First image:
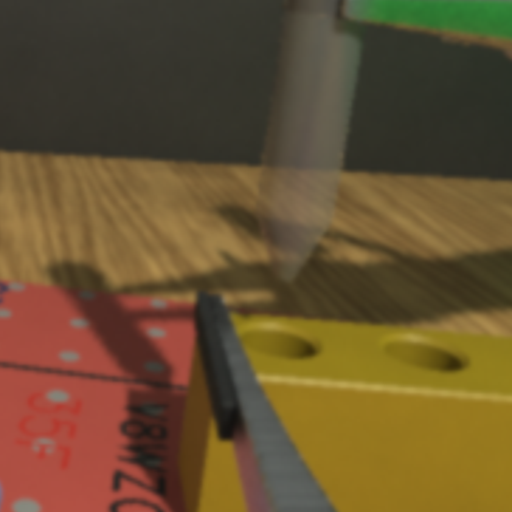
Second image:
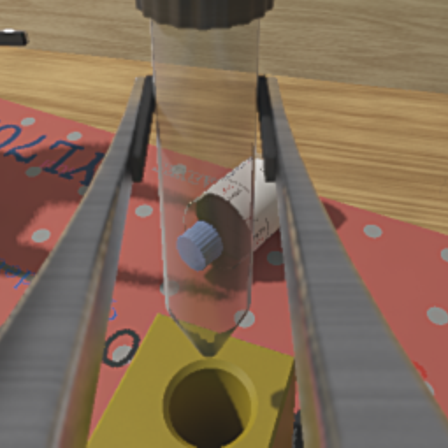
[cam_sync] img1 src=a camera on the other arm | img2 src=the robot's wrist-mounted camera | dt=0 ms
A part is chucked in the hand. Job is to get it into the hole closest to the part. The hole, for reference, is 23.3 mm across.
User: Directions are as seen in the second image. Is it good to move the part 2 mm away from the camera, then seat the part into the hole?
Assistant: No. That move goes the wrong way. Shift the part 2 mm towards the camera. Then slide it straight in.

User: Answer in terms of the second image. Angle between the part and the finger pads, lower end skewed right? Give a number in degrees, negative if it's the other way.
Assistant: 0.0
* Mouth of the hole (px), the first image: [278, 339]
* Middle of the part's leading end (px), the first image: [283, 277]
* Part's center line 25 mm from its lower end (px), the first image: [296, 197]
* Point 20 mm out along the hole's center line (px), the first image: [288, 278]
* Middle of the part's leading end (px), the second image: [208, 348]
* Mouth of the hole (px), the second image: [210, 402]
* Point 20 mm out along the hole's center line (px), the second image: [208, 354]
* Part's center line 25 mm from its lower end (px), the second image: [208, 281]
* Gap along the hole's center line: 20 mm
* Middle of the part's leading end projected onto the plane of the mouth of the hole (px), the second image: [210, 396]
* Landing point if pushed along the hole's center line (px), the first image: [273, 339]

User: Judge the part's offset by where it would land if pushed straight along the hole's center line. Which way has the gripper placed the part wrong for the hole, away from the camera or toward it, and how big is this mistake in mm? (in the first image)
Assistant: Toward the camera, 1 mm.

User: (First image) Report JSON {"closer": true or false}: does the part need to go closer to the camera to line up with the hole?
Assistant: {"closer": false}
